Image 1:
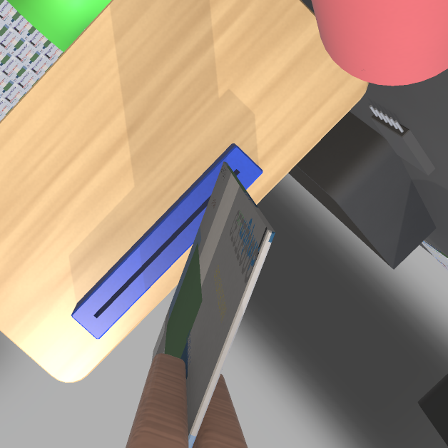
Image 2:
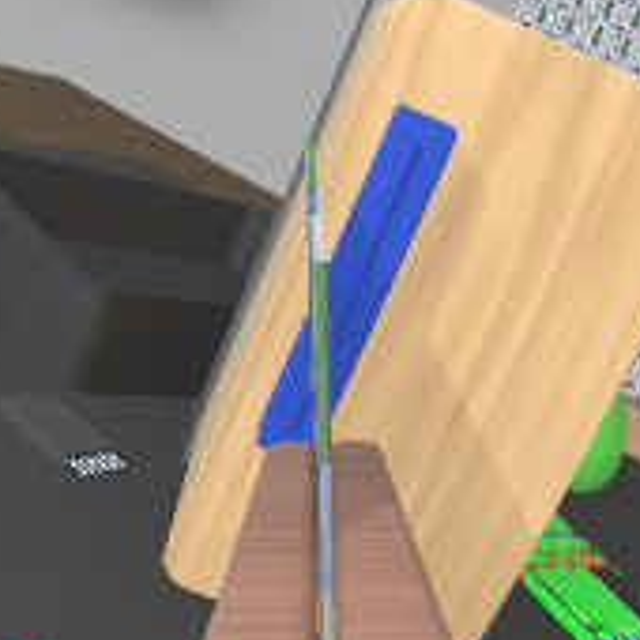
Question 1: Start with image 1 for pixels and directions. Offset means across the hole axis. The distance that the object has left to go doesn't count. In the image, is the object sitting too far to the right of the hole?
Yes
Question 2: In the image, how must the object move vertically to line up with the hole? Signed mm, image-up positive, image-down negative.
+3.5 mm
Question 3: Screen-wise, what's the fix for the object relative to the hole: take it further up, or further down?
Take it further up on the screen.
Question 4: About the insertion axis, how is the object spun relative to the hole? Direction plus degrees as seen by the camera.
CCW 24°
